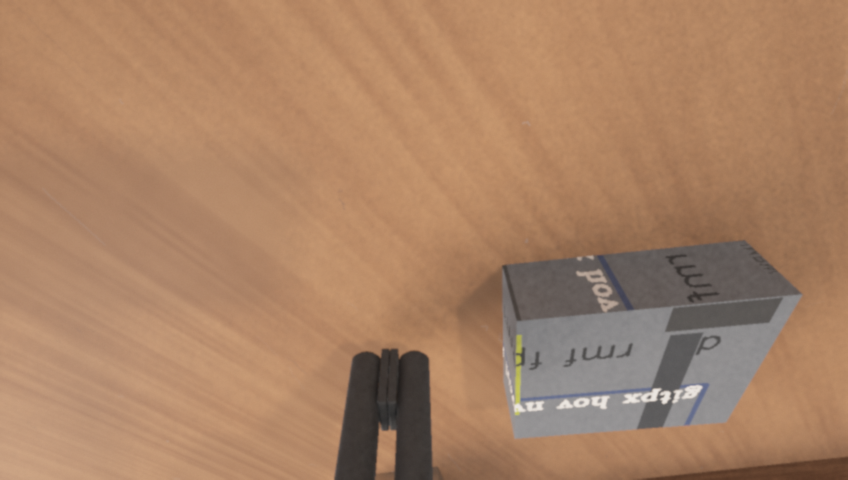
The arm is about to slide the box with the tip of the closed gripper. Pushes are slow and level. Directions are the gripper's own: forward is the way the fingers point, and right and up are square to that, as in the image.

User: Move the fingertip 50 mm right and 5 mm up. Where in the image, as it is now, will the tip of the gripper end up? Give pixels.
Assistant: (554, 349)

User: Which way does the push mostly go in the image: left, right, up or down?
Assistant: right

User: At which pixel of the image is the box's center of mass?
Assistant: (619, 347)

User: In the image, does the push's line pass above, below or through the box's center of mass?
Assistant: Through it

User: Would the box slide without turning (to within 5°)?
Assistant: Yes

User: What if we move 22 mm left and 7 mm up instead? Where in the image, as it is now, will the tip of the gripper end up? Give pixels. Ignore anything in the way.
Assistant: (316, 349)
